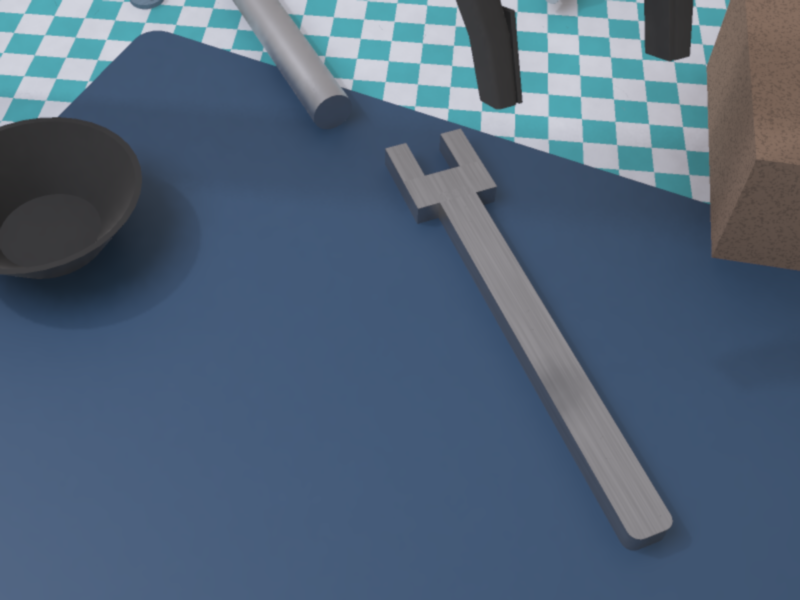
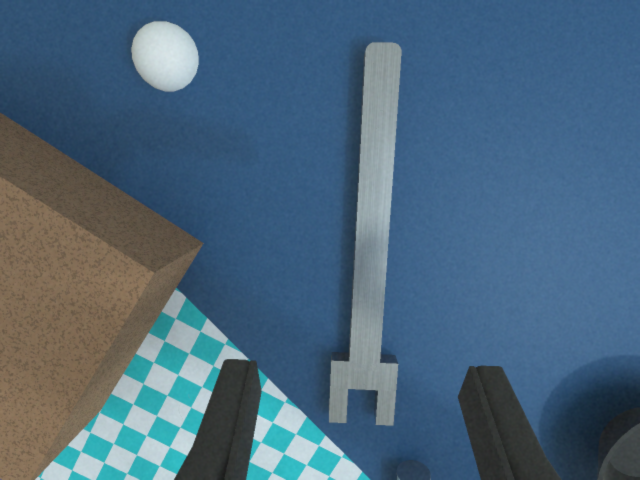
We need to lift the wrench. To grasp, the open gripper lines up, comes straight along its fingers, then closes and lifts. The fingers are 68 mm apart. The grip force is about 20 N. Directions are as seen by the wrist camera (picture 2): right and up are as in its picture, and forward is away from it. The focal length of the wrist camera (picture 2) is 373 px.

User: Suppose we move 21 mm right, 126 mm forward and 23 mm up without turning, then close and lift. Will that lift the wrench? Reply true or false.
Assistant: false

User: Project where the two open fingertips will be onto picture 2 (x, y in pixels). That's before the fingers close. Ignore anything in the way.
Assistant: (320, 274) and (421, 276)

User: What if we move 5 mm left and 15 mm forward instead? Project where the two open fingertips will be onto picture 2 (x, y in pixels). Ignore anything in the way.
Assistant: (253, 360) and (434, 365)

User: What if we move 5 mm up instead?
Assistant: (259, 359) and (462, 365)

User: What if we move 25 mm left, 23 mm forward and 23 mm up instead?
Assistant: (205, 298) and (376, 302)

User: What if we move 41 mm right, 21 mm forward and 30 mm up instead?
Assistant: (373, 281) and (548, 284)

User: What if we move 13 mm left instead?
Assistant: (221, 375) and (424, 381)

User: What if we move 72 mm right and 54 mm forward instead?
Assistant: (425, 334) and (569, 338)

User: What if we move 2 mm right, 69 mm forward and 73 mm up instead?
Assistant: (284, 188) and (415, 189)
